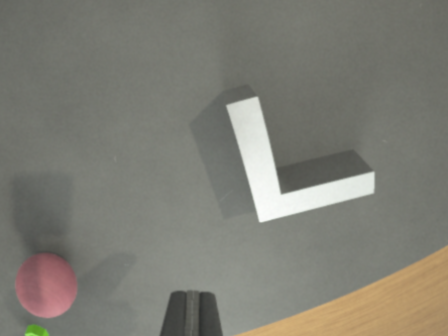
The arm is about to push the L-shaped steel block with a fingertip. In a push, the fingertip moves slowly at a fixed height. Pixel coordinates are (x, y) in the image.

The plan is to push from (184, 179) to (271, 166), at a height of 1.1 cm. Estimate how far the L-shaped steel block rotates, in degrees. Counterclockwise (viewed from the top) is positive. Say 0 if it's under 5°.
0
